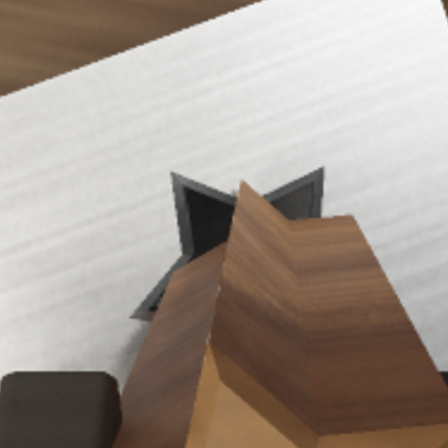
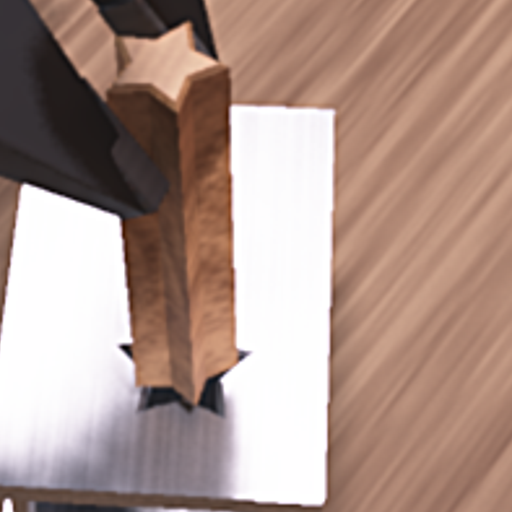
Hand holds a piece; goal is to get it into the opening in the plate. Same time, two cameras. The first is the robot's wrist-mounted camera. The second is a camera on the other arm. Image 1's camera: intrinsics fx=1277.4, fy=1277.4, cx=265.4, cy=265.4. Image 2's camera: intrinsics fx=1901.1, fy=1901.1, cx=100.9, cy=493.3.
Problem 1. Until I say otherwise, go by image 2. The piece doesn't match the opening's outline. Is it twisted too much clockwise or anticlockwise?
clockwise
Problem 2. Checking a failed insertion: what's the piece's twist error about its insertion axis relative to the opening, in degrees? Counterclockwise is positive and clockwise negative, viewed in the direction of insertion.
-20°
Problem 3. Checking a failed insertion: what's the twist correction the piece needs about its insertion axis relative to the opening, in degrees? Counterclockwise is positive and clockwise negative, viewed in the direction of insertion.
20°
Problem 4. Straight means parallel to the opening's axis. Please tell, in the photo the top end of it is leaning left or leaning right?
left
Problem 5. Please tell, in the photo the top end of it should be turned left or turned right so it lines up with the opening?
right
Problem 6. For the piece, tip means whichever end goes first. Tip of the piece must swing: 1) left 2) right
1
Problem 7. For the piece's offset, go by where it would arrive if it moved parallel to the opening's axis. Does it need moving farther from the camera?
Yes.
